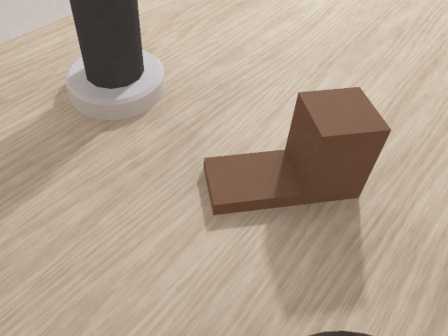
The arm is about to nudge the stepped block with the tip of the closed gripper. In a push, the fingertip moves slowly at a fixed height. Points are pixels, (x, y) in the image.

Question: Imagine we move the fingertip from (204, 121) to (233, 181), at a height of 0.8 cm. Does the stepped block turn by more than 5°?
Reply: Yes
